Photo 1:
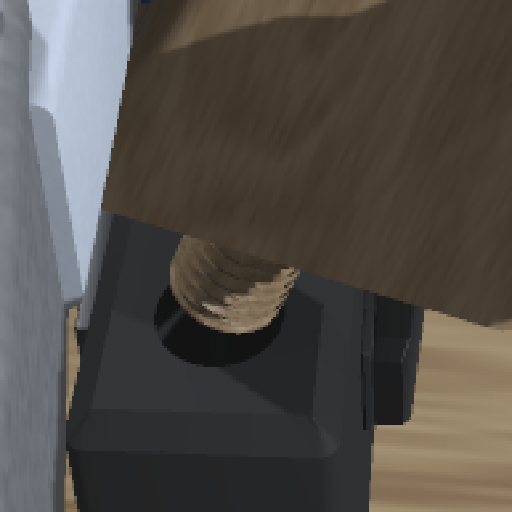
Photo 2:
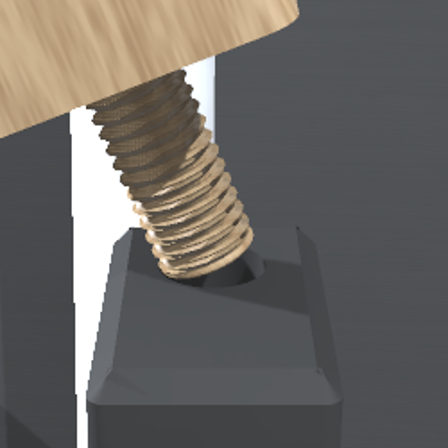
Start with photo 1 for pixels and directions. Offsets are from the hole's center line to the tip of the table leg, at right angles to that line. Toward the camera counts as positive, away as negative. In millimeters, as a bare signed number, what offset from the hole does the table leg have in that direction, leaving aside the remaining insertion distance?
-1.2
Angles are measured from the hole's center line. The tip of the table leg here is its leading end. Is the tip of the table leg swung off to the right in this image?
No.
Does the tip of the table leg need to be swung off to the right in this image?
Yes.
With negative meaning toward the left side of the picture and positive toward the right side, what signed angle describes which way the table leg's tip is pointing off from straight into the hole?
-22°
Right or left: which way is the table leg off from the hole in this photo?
It's off to the right.
